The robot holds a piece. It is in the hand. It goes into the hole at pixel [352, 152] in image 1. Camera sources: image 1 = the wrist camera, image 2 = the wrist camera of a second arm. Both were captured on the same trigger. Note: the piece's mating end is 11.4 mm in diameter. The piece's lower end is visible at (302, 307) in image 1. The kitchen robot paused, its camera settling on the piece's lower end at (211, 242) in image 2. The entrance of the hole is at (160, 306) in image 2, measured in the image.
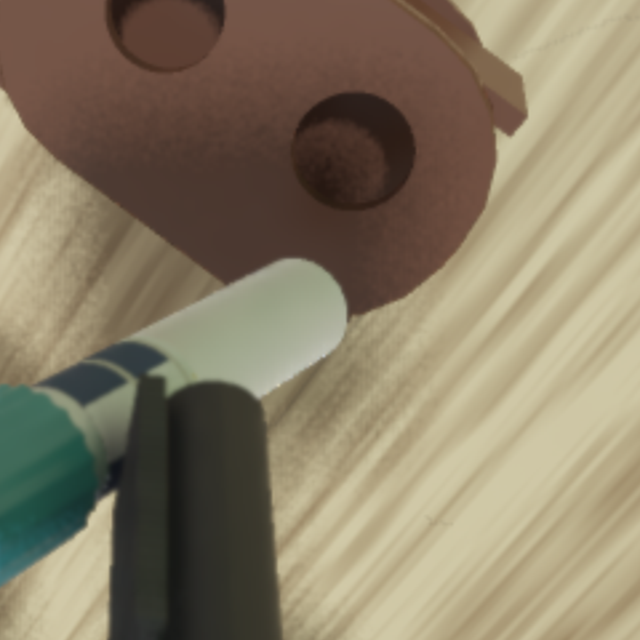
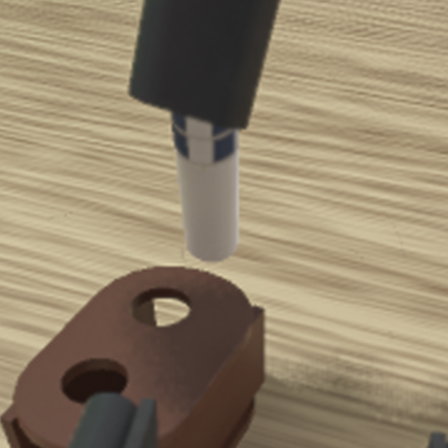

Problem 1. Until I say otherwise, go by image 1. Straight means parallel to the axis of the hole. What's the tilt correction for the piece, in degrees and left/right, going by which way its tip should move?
21° left

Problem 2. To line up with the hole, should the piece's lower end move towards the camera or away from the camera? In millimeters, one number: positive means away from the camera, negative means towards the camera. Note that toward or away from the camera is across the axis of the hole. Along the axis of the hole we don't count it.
-13.1

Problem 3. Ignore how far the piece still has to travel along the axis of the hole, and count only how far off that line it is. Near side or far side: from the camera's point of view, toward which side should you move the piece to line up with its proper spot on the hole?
Near side
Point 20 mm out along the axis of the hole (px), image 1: (338, 199)
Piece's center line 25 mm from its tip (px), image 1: (180, 377)
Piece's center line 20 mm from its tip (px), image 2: (208, 181)
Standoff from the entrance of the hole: 18.2 mm
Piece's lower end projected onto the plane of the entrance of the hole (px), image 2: (216, 308)
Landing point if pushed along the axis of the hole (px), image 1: (318, 255)
